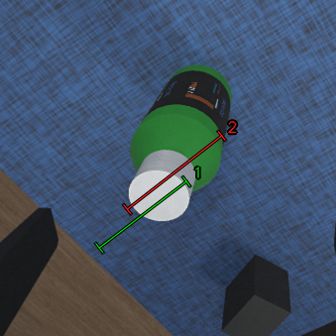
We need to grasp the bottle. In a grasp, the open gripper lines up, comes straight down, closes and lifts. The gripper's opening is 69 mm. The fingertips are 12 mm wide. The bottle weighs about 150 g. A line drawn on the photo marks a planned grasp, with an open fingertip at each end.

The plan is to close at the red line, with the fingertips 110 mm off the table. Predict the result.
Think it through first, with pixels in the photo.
Open fingertips: (127, 209) and (221, 135)
Way in: clear.
The fingers overlap it by 24 mm from their tips.
Width at the pads: 29 mm
Once gripped, the pads press on it about 30° from head-on.
Weight: about 150 g
Center of mass: (186, 127), 3 mm horizontally from the middle of where it's gripped
The pads can hold that.
Answer: It's held firmly, and lifts cleanly.
